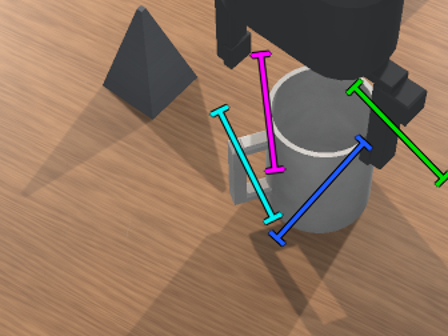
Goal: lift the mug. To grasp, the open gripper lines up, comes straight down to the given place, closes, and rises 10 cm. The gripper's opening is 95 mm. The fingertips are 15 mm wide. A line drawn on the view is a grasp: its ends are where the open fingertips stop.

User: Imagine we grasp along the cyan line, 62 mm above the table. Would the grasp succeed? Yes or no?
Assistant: Yes
